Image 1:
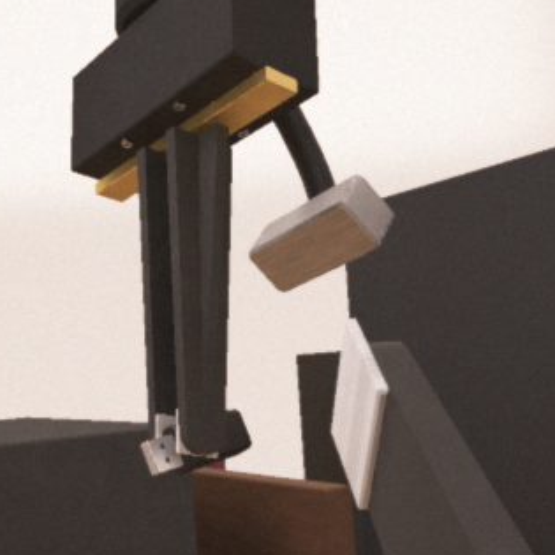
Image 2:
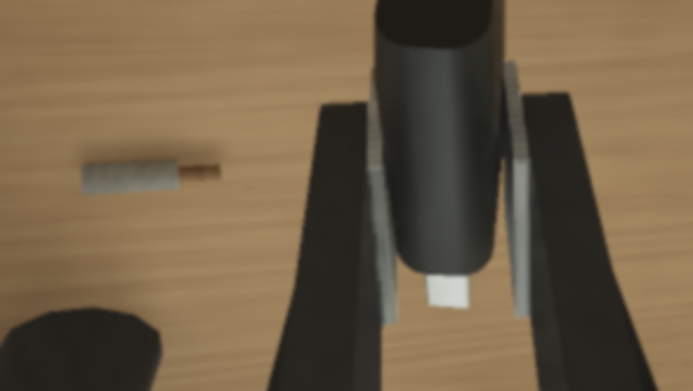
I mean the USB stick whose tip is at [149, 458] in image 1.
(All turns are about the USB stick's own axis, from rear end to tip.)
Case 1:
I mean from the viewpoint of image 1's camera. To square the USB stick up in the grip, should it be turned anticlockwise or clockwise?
Clockwise
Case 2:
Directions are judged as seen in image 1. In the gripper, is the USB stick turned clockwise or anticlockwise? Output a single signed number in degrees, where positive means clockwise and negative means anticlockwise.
-8
